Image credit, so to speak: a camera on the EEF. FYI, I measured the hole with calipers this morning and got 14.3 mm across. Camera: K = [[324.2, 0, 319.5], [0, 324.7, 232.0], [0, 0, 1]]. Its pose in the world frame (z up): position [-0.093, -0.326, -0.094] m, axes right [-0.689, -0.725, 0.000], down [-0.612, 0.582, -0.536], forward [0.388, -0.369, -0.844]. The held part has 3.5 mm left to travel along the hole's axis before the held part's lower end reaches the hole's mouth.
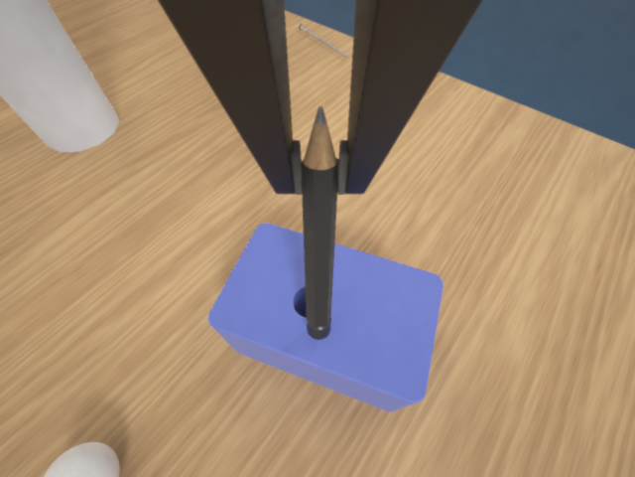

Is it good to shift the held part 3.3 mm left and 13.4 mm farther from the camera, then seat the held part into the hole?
Not yet. Tilt the held part's tail end 16° closer to the camera, pivoting on its lower end. Then make that move, and push it straight in.
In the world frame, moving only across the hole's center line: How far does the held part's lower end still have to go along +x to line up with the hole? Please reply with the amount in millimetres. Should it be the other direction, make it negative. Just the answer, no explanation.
12.3
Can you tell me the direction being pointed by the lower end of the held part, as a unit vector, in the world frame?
[-0.19, 0.19, -0.96]
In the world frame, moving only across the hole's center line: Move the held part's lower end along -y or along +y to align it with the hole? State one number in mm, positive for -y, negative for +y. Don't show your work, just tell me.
6.2
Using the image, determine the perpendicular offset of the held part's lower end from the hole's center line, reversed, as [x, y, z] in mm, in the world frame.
[12.3, -6.2, 0.0]
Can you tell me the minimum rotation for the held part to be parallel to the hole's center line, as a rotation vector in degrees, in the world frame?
[-11, -11, 0]
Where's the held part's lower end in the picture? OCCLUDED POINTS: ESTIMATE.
(318, 330)
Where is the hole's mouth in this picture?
(309, 301)
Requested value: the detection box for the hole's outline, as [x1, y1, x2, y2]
[292, 286, 326, 317]
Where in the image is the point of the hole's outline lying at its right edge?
(326, 300)
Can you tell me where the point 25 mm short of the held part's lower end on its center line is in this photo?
(319, 291)
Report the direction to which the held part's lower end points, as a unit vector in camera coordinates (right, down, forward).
[-0.01, 0.74, 0.67]
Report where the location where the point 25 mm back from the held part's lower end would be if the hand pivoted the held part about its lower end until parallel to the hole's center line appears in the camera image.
(318, 309)
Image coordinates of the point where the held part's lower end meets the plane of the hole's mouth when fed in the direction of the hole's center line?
(318, 332)
